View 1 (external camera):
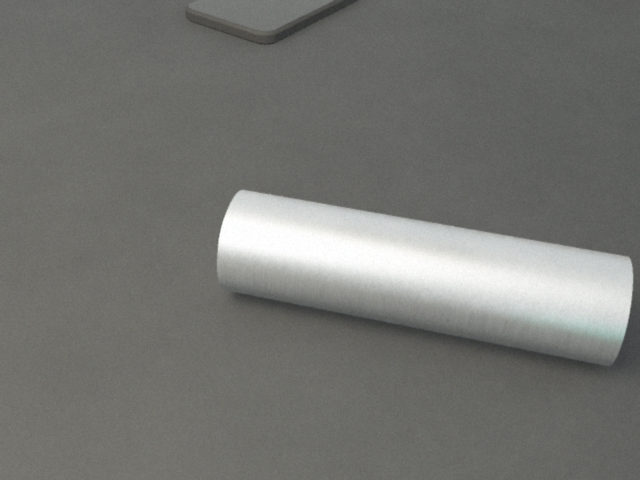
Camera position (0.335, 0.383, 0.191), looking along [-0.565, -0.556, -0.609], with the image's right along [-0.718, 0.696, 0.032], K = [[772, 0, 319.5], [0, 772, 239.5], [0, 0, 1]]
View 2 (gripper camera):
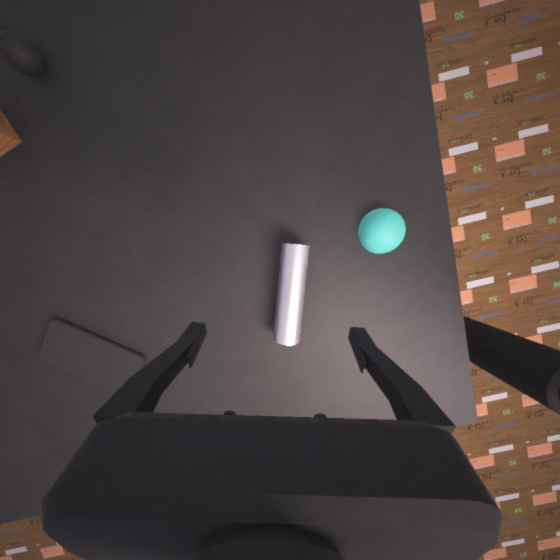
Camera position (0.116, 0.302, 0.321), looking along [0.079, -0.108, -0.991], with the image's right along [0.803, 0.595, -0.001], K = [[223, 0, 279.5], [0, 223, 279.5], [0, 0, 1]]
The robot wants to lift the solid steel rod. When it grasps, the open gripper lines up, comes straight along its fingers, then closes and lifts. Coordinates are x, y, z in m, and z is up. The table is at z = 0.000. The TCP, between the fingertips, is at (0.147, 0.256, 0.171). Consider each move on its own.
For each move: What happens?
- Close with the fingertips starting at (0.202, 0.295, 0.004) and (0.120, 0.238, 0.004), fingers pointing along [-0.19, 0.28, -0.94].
It's held firmly, and lifts cleanly.
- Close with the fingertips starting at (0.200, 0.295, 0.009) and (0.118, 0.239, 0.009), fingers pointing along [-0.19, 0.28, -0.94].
It's held firmly, and lifts cleanly.
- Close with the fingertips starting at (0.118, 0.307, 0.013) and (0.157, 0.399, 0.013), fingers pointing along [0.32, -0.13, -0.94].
A finger hits the solid steel rod on the way in.
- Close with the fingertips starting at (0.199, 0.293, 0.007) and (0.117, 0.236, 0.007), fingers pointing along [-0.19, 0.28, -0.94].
It's held firmly, and lifts cleanly.
